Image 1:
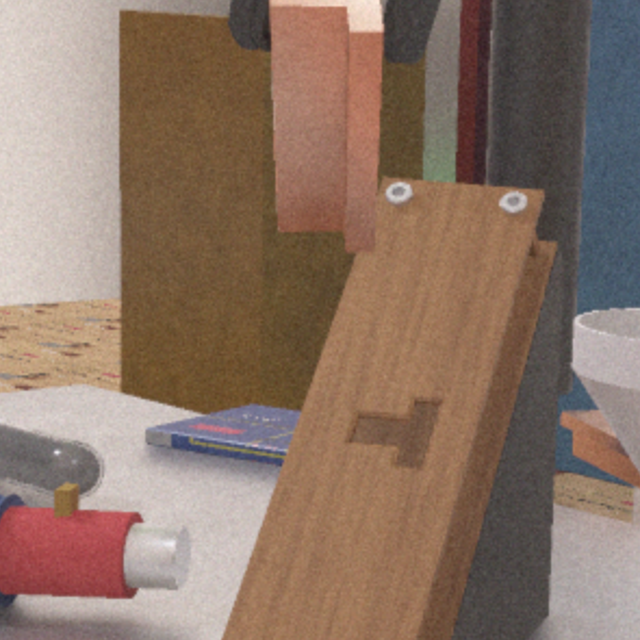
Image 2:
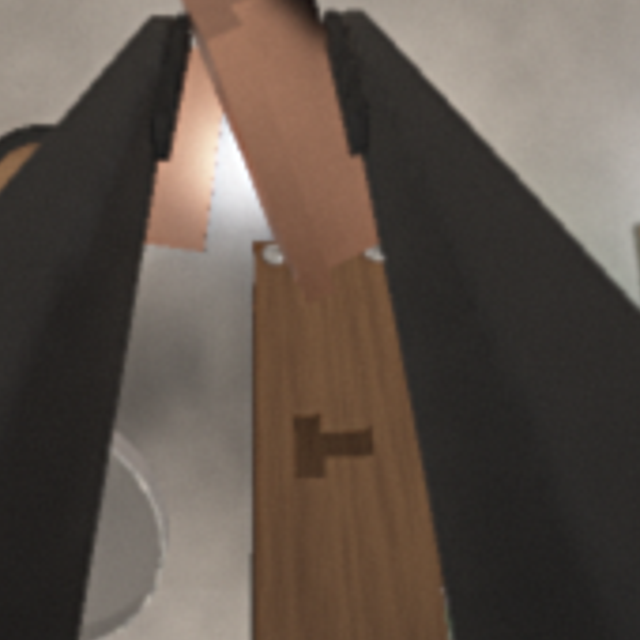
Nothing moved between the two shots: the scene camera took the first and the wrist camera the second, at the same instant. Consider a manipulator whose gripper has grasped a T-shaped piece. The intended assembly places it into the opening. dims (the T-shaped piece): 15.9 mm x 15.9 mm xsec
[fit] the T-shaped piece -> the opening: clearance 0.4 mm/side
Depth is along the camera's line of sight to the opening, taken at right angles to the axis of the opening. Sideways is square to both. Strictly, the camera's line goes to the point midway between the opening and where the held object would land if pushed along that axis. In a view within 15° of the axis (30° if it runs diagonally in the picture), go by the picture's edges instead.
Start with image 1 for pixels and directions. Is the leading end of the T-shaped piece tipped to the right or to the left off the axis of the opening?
left

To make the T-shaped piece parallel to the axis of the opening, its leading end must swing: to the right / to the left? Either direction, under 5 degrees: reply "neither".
right

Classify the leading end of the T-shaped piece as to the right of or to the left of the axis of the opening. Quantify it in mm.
3.9 mm right

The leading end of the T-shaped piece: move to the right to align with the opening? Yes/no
no

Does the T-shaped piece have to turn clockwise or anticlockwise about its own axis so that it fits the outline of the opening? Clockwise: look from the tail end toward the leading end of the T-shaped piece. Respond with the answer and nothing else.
clockwise

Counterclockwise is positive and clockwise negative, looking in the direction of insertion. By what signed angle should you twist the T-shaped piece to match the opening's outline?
-19°

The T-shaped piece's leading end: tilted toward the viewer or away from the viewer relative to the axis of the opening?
away

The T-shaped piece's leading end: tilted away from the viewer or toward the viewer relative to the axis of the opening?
away

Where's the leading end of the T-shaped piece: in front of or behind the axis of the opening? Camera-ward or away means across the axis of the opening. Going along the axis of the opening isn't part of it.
in front

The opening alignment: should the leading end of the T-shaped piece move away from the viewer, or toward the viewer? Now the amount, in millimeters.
2.1 mm away
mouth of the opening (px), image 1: (391, 430)
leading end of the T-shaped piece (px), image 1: (324, 217)
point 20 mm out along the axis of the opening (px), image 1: (368, 375)
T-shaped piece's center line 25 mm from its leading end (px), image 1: (324, 124)
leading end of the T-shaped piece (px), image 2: (333, 250)
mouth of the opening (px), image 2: (332, 441)
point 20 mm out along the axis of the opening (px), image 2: (339, 398)
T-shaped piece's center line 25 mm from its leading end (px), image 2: (299, 149)
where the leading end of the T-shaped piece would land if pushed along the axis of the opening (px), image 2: (313, 443)
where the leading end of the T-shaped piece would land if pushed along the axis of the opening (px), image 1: (412, 430)

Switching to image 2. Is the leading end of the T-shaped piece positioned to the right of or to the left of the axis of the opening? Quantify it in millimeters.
4.3 mm left

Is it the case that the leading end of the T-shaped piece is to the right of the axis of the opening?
no

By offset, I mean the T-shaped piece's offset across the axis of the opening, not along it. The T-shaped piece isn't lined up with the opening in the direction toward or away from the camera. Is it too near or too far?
Too near
